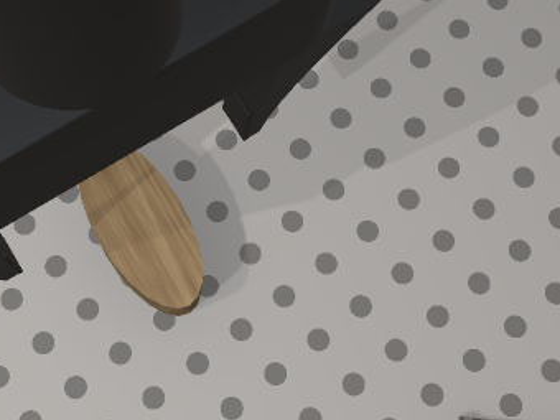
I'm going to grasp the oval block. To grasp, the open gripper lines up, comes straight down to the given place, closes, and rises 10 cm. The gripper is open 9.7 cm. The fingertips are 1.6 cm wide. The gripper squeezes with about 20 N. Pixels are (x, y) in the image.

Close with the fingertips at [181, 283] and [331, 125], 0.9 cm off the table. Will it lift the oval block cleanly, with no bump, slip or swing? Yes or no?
No
